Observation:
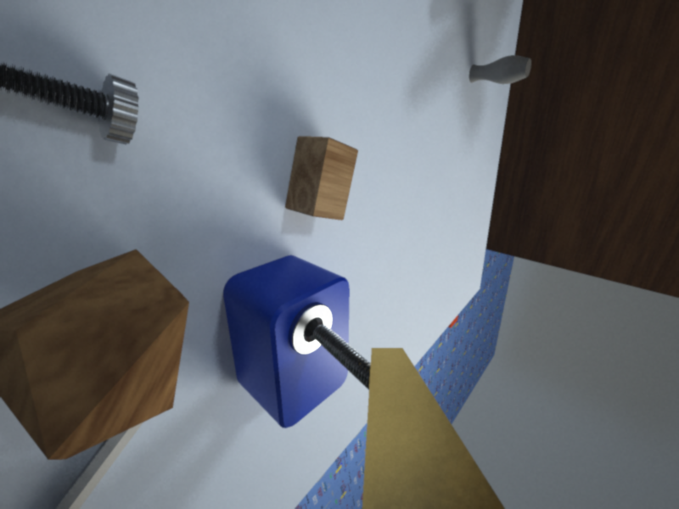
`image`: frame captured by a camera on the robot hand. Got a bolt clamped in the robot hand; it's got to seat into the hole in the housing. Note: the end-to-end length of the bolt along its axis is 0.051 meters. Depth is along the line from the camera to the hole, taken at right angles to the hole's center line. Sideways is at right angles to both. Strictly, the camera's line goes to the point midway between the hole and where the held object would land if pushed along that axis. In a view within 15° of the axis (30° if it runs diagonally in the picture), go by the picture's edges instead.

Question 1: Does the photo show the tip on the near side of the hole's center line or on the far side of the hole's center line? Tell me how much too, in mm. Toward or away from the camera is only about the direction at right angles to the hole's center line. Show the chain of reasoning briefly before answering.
Tip at (319, 331), hole at (313, 329)
Gap along the axis ≈ 3.0 mm
Pushed straight in, it lands at (315, 328)
Its miss has a component of 1.0 px to the far side
Scale that way ≈ 1.33 px/mm
Offset = 1.0 / 1.33 = 0.8 mm
So: 0.8 mm to the far side
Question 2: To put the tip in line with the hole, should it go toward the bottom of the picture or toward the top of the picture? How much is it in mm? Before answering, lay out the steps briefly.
Tip at (319, 331), hole at (313, 329)
Gap along the axis ≈ 3.0 mm
Pushed straight in, it lands at (315, 328)
Its miss has a component of 1.7 px toward the top of the picture
Scale that way ≈ 2.27 px/mm
Offset = 1.7 / 2.27 = 0.7 mm
So: 0.7 mm down
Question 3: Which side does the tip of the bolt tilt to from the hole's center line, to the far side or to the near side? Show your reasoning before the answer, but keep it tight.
If it were straight, the bolt would be seen about 54° from end-on
It's seen about 49° from end-on
Its tail end leans 54 - 49 = 5° to the near side, so its tip points to the far side
So: Far side
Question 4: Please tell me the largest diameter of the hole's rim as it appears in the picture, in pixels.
20
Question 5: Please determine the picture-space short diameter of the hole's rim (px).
12
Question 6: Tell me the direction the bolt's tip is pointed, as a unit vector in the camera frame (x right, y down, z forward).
[-0.61, -0.32, 0.73]
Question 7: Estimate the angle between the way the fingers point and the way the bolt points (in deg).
38
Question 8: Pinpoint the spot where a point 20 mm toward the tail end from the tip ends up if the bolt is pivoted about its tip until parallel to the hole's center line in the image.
(353, 352)
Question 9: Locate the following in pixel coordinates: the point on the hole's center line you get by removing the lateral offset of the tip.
(318, 332)
